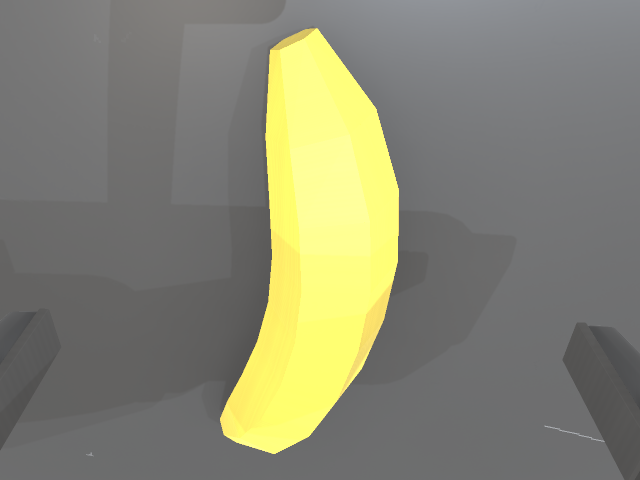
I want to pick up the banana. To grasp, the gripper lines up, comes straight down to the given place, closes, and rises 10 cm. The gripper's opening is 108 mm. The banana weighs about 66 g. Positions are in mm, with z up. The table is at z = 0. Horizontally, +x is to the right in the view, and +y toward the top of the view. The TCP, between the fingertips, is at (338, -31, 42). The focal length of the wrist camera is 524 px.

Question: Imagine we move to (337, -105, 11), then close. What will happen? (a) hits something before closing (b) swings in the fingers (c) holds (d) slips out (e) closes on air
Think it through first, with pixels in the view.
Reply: Open fingertips: (151, 431) and (471, 439)
Their height above the table: 11 mm
Way in: clear.
The fingers overlap it by 11 mm from their tips.
They meet a corner or a slope.
That's too steep for friction to hold.
Answer: d

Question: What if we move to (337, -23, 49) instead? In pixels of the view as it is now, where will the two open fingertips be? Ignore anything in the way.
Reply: (17, 323) and (585, 337)

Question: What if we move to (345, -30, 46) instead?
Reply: (80, 336) and (611, 349)

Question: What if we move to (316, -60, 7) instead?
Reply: (57, 319) and (420, 329)
